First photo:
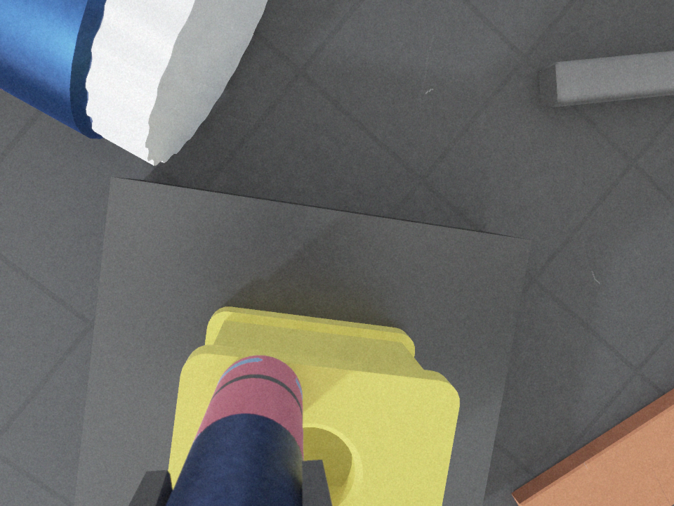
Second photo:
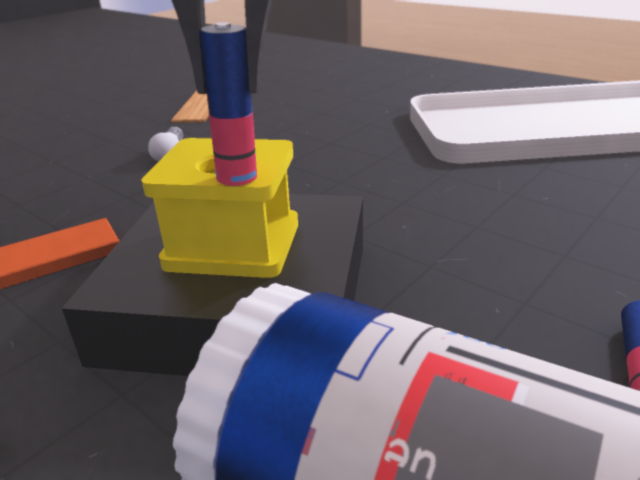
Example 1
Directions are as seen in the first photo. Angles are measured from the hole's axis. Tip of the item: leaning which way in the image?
Right

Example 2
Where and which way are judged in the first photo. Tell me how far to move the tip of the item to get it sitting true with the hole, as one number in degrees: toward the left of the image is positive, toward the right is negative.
1.8°

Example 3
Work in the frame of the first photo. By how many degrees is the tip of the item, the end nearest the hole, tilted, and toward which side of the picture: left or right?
1.8° to the right

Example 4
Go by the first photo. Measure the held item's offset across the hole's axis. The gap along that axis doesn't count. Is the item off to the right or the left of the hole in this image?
The left

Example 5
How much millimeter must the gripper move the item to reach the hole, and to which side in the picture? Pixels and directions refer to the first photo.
8.0 mm to the right

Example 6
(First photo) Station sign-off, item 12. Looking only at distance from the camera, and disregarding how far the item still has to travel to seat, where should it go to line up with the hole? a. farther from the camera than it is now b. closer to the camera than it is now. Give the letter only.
a
